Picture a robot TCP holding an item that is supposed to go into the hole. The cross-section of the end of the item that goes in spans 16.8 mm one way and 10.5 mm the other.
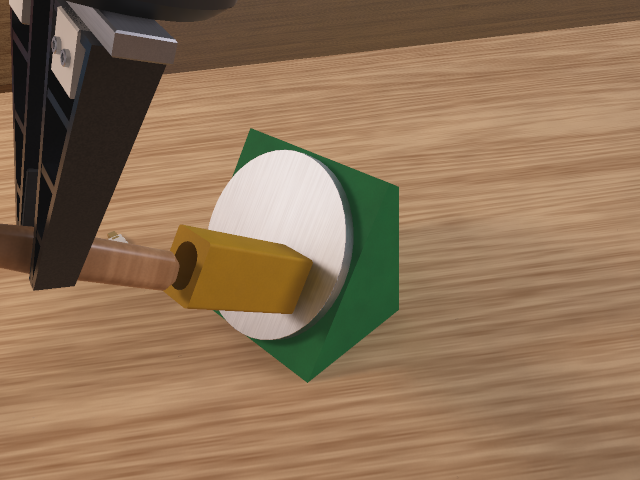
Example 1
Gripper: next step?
Swing the item's tail end 2° toward the viewer, pivoting on its leading end. Turn it 10° clockwise, as seen from its tail end. Shift the item 3 mm toward the top of the picture. Then guide it straight in.

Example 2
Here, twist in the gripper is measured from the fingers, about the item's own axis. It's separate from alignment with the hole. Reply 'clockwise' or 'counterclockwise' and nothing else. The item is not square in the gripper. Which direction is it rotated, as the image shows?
counterclockwise

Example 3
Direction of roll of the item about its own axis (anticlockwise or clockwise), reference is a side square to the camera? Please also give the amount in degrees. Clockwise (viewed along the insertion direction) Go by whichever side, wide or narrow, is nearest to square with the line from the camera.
clockwise, 9°

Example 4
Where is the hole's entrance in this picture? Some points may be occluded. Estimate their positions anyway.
(183, 265)

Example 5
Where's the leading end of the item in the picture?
(173, 272)

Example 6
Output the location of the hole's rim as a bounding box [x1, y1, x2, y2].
[169, 241, 197, 290]

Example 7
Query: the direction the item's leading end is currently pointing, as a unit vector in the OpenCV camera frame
[0.64, 0.17, 0.75]

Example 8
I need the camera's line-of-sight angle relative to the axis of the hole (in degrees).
52°

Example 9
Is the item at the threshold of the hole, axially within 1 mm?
no

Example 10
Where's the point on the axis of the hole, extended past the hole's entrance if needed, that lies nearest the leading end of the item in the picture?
(176, 264)

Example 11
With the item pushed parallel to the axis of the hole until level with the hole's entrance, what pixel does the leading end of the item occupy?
(180, 272)
